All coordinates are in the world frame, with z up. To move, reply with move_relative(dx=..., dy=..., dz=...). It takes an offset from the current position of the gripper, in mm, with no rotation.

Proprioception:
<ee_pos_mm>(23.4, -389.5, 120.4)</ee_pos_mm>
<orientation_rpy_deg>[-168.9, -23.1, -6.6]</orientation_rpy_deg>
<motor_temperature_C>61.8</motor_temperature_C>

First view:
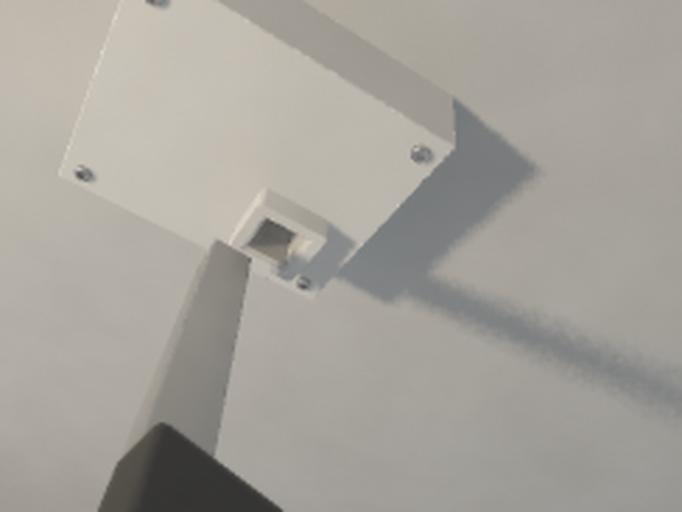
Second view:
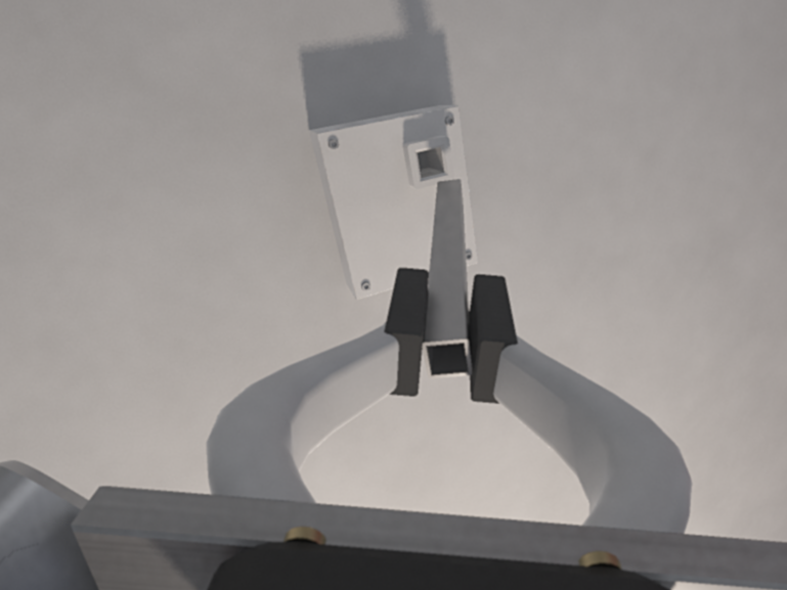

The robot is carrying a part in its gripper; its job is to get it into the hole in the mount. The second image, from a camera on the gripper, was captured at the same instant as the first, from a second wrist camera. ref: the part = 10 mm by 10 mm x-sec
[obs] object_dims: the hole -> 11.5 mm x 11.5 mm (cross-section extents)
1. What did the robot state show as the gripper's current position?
(23.4, -389.5, 120.4)
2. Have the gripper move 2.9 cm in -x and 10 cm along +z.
move_relative(dx=-29.0, dy=0.0, dz=100.0)
